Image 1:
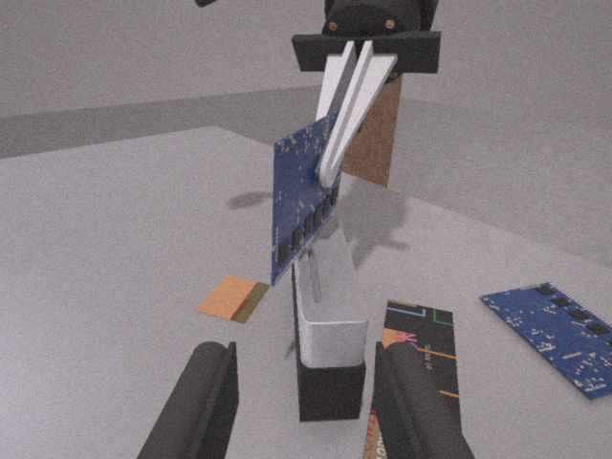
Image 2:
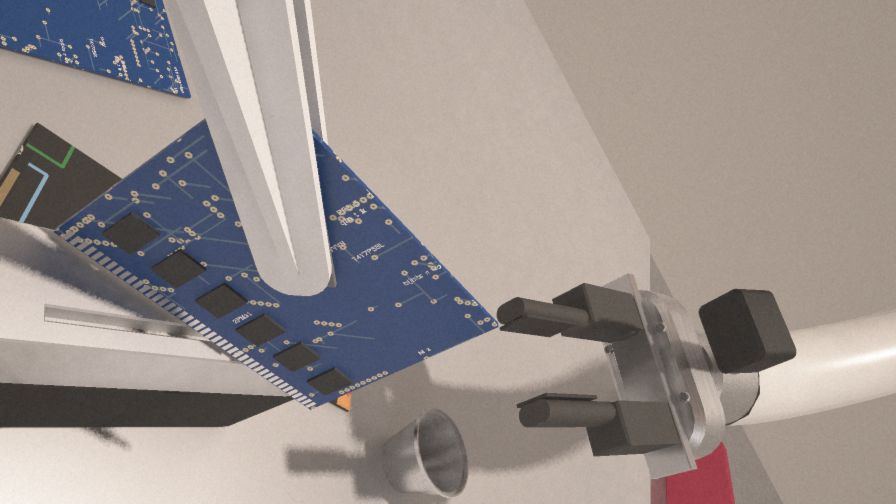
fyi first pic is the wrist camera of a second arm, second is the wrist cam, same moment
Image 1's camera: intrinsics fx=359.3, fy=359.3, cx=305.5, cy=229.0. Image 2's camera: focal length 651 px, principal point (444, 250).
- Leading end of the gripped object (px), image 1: (309, 242)
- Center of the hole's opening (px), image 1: (309, 248)
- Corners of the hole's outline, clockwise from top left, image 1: (302, 213), (307, 213), (321, 301), (313, 301)
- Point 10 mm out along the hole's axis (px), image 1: (310, 233)
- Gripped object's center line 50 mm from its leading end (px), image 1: (316, 158)
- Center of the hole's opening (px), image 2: (211, 335)
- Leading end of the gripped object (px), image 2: (199, 331)
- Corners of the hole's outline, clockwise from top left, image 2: (49, 306), (320, 345), (321, 354), (49, 319)
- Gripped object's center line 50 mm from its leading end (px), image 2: (337, 255)
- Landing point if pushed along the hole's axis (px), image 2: (196, 332)
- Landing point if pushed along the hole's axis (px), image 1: (309, 244)

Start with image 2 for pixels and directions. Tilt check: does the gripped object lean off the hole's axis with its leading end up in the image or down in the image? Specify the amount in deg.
Down, 1°

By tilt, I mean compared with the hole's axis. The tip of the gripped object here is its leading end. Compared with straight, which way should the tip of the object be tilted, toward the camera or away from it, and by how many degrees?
Away from the camera, 3°

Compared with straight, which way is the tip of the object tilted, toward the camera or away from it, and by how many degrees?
Toward the camera, 3°

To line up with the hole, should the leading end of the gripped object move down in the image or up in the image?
Down

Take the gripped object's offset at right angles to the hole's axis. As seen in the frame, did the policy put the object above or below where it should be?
Above

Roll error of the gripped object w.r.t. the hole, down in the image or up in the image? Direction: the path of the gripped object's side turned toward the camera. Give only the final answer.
Up

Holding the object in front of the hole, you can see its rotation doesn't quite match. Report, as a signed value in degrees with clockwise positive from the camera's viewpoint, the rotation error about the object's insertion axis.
+27 degrees

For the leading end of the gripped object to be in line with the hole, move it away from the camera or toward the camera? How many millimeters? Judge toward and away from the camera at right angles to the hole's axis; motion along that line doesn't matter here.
Away, 4.4 mm

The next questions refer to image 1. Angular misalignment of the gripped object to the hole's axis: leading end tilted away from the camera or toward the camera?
Away

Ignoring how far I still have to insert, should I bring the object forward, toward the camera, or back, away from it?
I should bring it forward.

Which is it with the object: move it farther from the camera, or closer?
Move it closer to the camera, 5.1 mm.
